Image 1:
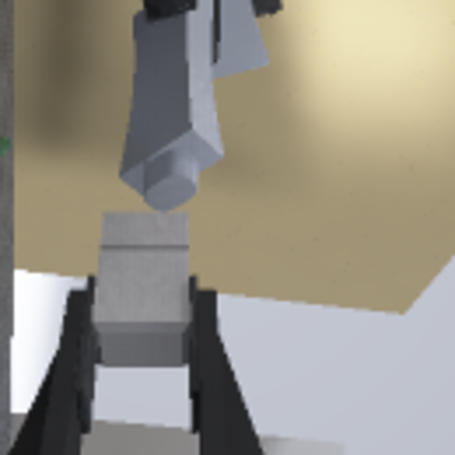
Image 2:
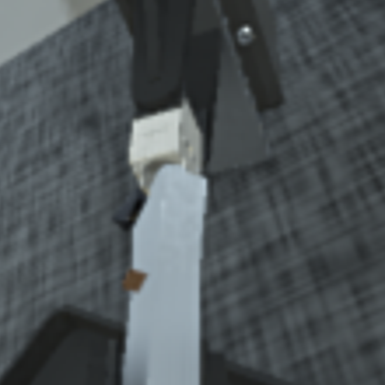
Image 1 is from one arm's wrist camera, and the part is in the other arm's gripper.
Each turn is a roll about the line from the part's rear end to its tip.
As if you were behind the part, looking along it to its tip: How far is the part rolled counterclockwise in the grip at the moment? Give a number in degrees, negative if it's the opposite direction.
-22
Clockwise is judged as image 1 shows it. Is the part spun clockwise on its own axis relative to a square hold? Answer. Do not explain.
No
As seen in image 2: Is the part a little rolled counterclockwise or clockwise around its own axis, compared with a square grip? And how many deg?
22 degrees clockwise
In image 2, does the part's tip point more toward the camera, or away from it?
Away
